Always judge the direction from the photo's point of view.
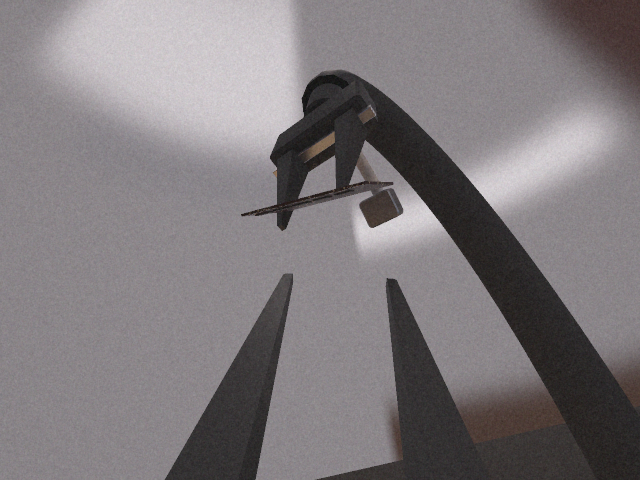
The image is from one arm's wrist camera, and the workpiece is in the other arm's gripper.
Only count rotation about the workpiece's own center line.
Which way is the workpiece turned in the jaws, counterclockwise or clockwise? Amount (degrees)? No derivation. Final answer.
16.0° clockwise
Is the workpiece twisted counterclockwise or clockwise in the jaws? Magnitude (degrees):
16.0° clockwise
